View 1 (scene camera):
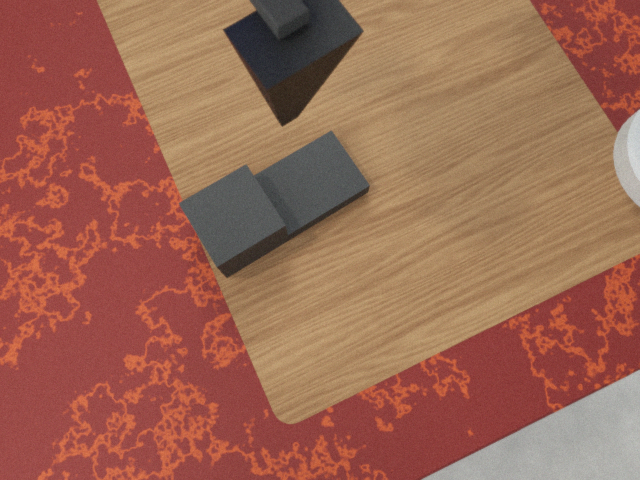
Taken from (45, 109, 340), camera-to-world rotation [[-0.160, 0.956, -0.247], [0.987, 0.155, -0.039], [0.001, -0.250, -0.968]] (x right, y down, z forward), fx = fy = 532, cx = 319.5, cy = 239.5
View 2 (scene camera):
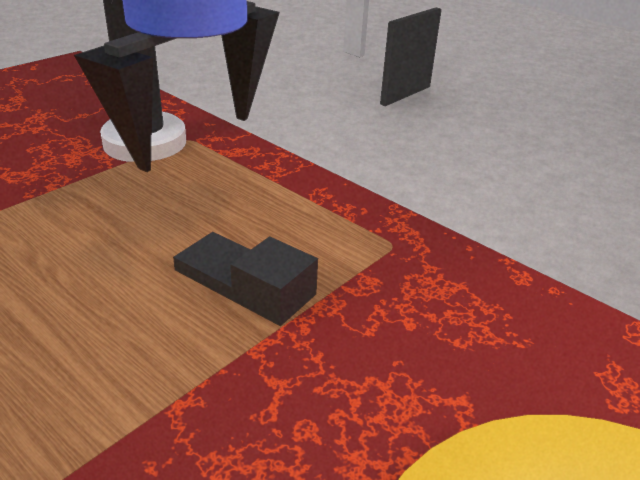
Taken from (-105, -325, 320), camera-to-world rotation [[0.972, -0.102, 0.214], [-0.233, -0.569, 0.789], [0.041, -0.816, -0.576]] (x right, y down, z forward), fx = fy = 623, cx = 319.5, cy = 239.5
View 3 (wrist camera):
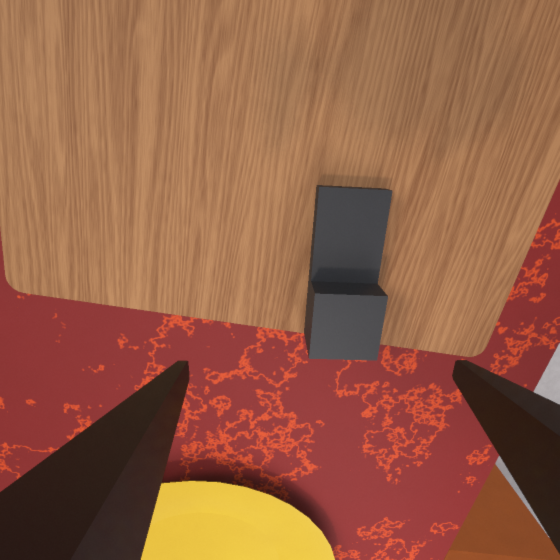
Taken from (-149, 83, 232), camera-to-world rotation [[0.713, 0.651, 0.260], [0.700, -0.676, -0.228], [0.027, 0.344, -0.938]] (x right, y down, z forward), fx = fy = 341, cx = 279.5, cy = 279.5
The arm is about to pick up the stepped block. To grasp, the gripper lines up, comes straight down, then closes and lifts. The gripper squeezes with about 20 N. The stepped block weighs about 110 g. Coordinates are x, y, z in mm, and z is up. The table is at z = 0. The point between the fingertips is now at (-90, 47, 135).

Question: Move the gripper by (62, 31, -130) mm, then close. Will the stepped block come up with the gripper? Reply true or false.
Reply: false

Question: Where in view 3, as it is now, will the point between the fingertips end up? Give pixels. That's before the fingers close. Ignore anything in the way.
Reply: (387, 285)

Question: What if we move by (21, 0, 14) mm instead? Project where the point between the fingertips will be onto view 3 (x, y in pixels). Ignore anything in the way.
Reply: (375, 434)

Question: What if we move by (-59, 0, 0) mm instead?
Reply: (185, 250)
